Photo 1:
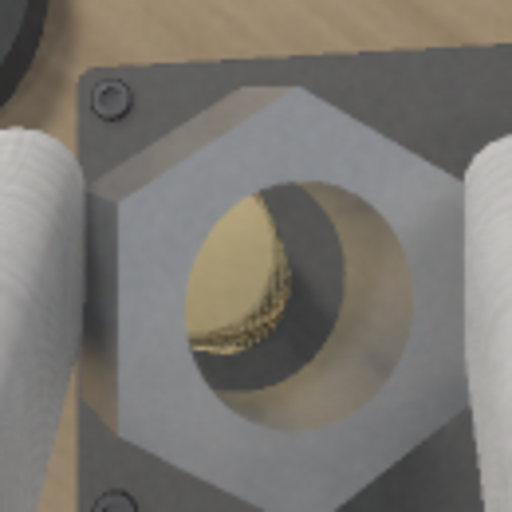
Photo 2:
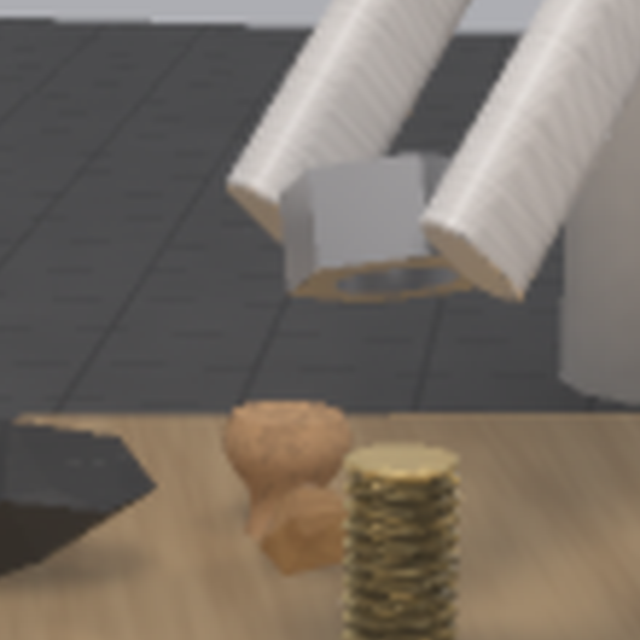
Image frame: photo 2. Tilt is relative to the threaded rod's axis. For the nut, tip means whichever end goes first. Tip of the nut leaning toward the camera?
Yes

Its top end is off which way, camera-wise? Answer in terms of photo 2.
Away from the camera.

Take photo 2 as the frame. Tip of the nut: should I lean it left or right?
Left.

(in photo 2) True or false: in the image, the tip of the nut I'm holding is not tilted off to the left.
True

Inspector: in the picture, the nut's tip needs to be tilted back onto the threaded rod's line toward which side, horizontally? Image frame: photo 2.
Left

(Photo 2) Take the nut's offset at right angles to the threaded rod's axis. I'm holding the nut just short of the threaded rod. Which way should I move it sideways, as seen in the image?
Right.

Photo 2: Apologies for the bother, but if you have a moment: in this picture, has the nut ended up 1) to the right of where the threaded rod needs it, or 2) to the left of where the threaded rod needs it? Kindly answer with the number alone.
2

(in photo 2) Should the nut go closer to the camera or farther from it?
Closer
